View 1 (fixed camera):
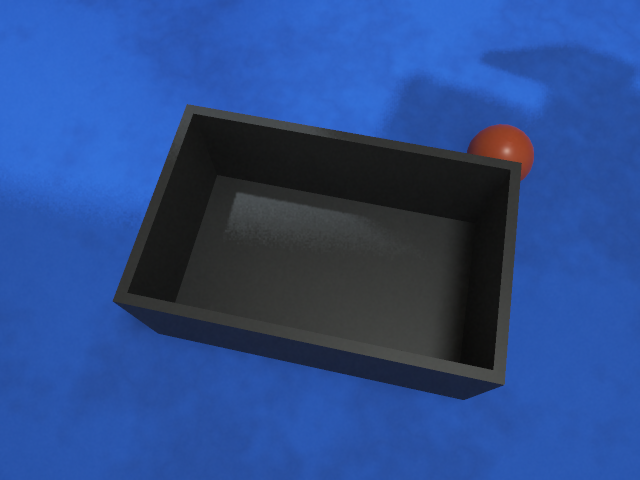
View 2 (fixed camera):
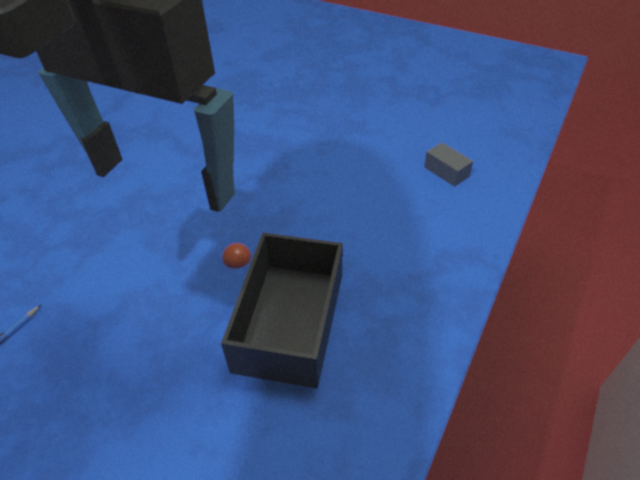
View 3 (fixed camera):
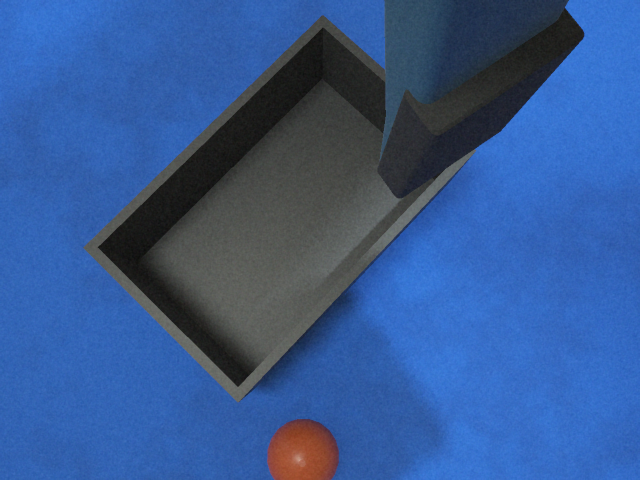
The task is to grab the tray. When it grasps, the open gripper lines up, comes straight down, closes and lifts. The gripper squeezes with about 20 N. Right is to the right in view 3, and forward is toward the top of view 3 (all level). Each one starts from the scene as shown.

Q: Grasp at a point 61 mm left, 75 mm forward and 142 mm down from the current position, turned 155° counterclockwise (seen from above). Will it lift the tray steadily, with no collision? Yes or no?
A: No

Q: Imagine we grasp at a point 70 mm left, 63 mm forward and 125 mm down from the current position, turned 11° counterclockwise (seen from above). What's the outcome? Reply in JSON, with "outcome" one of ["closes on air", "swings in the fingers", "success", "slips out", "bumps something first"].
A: {"outcome": "success"}

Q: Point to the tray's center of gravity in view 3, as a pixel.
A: [286, 215]
